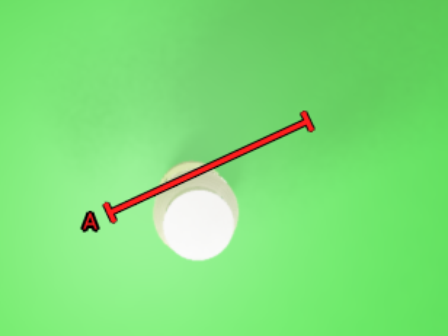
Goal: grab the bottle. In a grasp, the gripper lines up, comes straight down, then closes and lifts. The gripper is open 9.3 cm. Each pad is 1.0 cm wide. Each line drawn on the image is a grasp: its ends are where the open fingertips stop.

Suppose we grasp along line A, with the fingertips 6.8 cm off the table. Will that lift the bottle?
No
